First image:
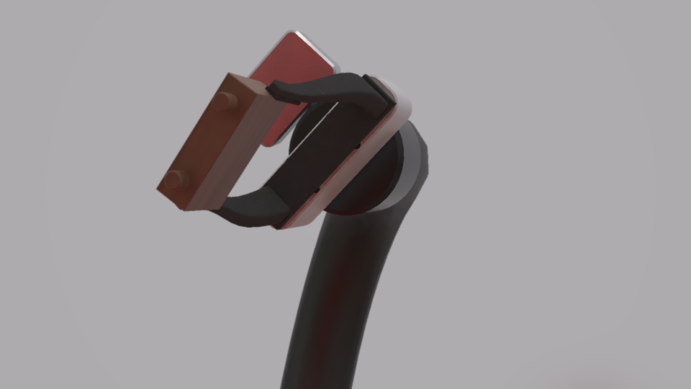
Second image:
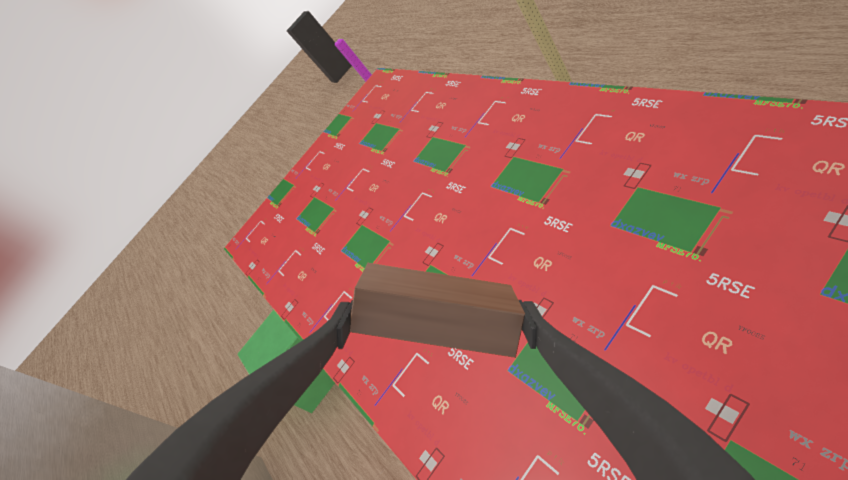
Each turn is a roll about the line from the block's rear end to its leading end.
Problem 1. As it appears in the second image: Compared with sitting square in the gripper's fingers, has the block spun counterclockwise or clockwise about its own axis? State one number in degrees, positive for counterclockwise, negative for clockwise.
-9
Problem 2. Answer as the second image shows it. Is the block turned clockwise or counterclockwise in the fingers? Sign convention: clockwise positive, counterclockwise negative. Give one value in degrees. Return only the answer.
9
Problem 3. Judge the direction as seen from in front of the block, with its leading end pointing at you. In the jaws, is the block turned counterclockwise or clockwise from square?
Counterclockwise
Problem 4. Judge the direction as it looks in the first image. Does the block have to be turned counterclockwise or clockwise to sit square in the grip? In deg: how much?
Clockwise, 9 degrees
